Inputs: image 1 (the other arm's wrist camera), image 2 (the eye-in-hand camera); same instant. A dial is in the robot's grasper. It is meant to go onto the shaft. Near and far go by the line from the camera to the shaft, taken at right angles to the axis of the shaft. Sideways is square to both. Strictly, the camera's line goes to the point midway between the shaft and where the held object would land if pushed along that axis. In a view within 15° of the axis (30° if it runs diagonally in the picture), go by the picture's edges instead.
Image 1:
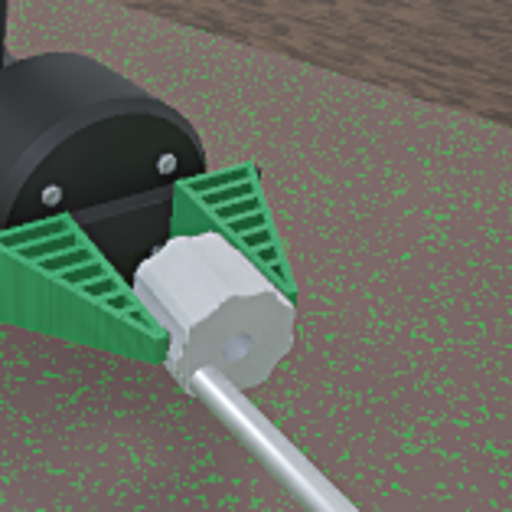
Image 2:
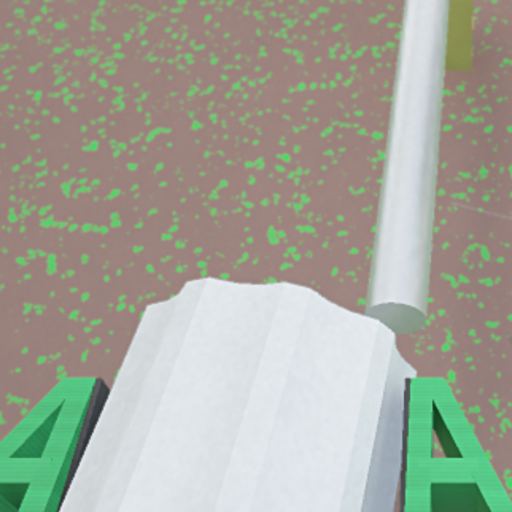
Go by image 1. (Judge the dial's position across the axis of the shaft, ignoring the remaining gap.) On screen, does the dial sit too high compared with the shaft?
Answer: Yes
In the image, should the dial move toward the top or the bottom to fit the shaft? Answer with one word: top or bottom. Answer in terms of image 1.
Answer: bottom
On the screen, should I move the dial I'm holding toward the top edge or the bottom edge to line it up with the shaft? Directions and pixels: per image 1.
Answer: bottom
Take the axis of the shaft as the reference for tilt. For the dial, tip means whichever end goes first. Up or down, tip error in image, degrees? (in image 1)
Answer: Down 4.2°
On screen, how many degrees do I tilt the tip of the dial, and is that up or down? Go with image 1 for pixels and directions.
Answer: 4.2°, up
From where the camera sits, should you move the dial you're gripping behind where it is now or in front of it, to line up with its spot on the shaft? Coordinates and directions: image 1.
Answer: In front
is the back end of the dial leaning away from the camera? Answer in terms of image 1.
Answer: yes
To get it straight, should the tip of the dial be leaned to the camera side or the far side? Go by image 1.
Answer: Lean it 2.1° to the far side.
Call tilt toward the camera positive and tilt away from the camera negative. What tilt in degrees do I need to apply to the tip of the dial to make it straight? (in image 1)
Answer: -2.1°
